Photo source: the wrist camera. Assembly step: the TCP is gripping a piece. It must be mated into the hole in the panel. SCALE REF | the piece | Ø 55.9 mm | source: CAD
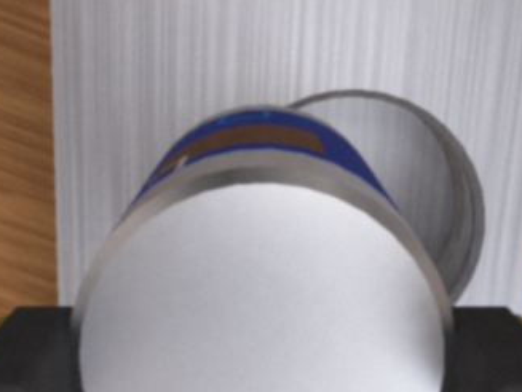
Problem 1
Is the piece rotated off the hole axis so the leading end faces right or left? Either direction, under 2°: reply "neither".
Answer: neither
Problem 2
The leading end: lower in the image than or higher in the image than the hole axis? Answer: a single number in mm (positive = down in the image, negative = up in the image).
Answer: -4
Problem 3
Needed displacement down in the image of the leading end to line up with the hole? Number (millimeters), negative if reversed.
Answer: 4
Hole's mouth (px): (348, 229)
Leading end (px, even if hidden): (262, 225)
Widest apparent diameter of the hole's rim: 259 px
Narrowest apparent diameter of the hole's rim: 249 px
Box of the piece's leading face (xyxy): [153, 113, 372, 328]
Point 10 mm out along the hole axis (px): (352, 238)
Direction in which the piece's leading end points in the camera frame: [0.00, -0.33, 0.94]
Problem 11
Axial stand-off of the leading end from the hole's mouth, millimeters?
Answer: Can't tell exactly when looking along the axis: about 2 to 28 mm. A look from the side would settle it.
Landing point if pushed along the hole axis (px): (262, 215)
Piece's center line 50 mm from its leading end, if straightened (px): (262, 280)
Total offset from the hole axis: 22 mm
